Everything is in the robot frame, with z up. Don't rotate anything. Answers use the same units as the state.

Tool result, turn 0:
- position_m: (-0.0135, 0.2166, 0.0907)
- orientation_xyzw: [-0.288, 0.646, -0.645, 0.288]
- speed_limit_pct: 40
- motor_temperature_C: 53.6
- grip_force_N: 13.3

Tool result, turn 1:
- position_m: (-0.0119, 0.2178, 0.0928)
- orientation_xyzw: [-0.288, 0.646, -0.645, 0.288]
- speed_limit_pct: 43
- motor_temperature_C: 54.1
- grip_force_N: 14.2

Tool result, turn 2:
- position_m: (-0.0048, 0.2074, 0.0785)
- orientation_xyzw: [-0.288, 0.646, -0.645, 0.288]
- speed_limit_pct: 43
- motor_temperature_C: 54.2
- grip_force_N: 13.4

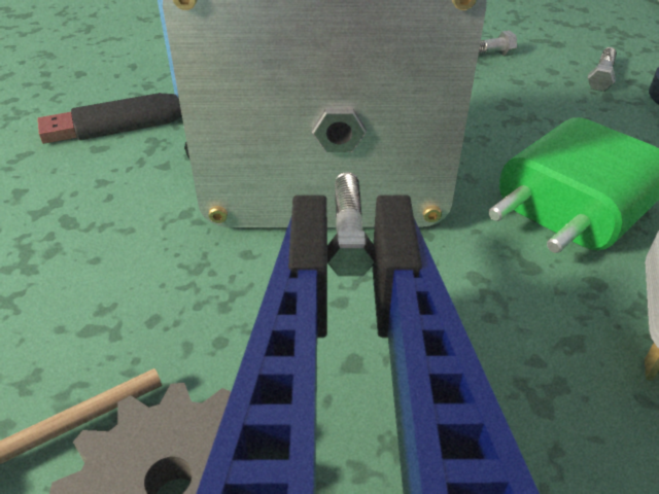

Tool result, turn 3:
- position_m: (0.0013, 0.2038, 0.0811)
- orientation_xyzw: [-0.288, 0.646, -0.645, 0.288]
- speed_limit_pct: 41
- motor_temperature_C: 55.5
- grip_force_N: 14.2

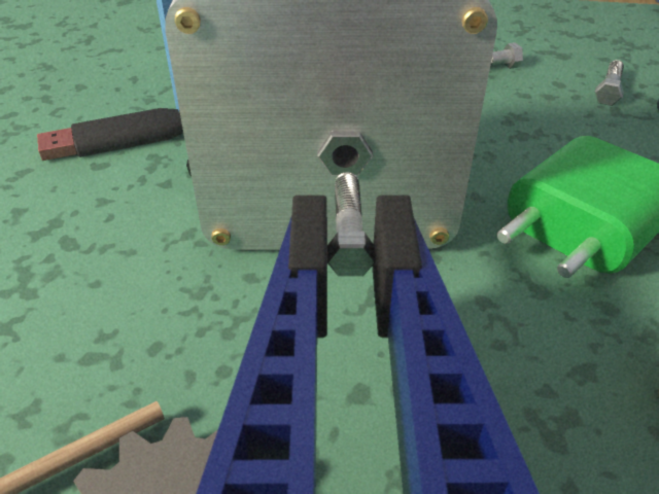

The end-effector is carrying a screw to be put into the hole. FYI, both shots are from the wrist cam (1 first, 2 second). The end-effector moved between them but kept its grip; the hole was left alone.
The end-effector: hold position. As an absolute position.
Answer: (0.0013, 0.2038, 0.0811)
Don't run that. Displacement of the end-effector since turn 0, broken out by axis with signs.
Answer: (0.0148, -0.0128, -0.0096)
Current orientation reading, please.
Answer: [-0.288, 0.646, -0.645, 0.288]
